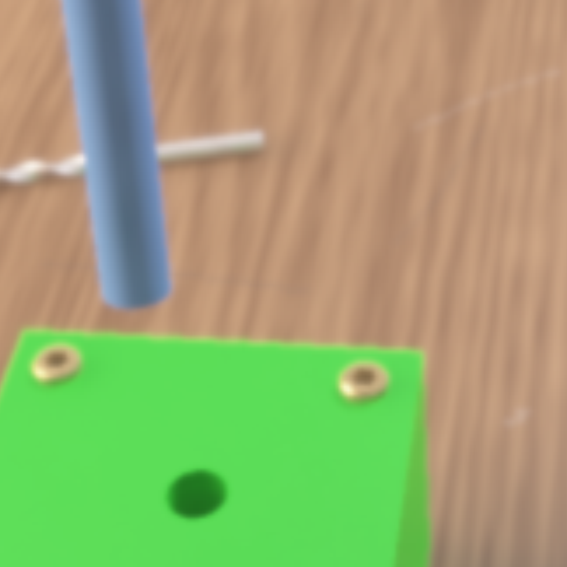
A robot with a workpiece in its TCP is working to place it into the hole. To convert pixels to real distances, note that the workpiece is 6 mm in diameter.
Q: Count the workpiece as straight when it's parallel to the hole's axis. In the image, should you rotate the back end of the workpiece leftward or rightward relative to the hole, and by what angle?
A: Leftward, 5°
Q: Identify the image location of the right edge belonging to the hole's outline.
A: (228, 486)
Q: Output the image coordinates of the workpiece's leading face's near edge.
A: (141, 308)
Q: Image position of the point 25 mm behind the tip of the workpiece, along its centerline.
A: (103, 16)
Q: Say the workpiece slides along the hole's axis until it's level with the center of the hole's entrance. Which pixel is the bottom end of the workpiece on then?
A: (178, 475)
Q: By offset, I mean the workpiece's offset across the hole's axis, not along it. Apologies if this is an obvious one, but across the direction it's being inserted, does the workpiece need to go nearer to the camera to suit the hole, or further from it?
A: nearer
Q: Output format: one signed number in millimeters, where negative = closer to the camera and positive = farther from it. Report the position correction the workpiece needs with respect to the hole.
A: -2.8
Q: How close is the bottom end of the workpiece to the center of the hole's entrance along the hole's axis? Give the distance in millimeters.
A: 25.4 mm
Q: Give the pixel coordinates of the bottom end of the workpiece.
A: (136, 291)
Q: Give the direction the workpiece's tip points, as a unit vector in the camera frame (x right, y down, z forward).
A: [0.04, 0.84, 0.54]
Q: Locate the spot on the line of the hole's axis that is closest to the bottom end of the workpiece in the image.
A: (157, 309)
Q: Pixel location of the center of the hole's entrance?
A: (196, 494)
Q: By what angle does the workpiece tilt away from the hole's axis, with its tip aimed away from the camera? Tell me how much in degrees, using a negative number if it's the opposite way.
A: -13
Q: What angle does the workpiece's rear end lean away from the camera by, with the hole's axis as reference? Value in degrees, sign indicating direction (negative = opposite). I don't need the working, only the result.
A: 13
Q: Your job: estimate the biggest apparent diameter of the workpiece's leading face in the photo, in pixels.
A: 69 px
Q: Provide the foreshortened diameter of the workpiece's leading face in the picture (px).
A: 34 px
